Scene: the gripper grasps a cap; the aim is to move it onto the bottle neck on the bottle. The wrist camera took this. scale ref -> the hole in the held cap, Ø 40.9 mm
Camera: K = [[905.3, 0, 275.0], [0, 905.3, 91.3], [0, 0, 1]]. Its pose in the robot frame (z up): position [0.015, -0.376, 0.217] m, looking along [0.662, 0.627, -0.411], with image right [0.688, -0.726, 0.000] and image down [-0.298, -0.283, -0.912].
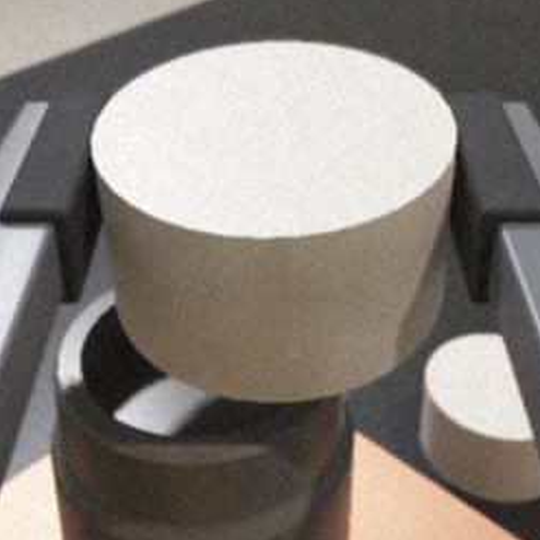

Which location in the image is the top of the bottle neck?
[201, 346]
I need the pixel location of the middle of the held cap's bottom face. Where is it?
[278, 275]
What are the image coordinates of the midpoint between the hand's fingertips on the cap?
[275, 134]
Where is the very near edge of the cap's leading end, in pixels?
[289, 403]
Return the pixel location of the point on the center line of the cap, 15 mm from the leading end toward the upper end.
[275, 186]
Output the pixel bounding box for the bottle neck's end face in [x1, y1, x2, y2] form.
[58, 265, 340, 453]
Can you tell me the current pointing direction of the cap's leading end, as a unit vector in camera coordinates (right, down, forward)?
[0.03, 0.87, 0.49]
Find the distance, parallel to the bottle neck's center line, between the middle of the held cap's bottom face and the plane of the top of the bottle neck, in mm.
9.0 mm
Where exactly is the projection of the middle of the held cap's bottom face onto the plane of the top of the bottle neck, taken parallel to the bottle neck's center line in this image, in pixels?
[278, 328]
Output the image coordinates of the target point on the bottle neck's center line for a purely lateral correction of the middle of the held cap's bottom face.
[198, 292]
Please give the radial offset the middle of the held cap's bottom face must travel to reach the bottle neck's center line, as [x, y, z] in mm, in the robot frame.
[-10.0, 5.2, 0.0]
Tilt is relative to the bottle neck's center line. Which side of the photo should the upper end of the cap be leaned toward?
The right.
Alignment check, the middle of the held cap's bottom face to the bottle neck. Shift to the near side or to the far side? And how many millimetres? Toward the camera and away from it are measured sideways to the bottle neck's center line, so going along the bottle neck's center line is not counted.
3.2 mm to the near side
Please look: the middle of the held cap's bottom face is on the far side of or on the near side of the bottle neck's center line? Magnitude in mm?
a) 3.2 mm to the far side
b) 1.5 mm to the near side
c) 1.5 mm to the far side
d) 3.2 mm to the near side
a
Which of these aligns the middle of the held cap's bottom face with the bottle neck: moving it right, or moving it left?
Left
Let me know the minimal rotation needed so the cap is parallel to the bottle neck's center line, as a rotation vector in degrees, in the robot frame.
[-3, 5, 0]
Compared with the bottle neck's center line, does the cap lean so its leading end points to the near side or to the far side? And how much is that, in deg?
5 deg to the far side
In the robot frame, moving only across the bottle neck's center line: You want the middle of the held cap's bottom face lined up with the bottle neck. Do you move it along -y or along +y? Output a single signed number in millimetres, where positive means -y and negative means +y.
-5.2
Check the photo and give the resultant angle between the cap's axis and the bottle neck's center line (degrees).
6
